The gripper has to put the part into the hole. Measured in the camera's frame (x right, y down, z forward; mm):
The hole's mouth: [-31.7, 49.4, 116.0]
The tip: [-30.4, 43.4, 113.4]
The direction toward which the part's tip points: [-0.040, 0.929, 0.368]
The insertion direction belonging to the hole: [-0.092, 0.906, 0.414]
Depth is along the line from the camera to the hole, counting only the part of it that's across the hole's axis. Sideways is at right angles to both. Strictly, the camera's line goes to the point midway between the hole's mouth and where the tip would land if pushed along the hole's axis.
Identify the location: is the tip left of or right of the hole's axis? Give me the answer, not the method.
Right
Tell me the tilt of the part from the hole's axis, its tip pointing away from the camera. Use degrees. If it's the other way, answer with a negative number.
-3.6
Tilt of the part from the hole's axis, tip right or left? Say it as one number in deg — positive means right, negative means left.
2.1
